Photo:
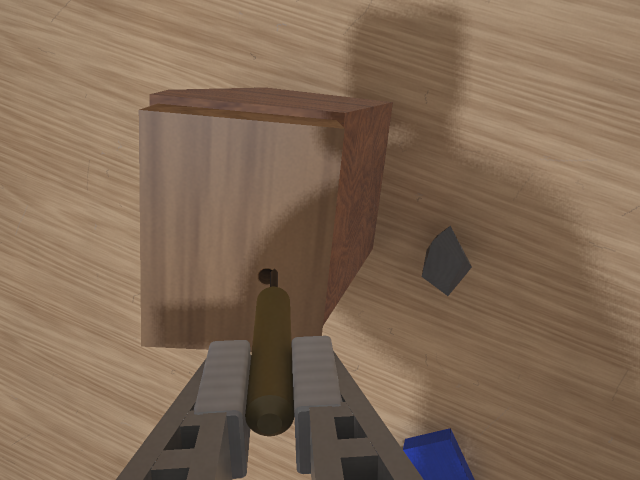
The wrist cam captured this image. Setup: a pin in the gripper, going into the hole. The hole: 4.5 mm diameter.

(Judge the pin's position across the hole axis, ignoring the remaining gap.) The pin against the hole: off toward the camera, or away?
toward the camera

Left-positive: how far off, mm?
-1.8 mm

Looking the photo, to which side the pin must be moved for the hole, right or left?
Left

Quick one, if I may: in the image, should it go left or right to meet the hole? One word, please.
left
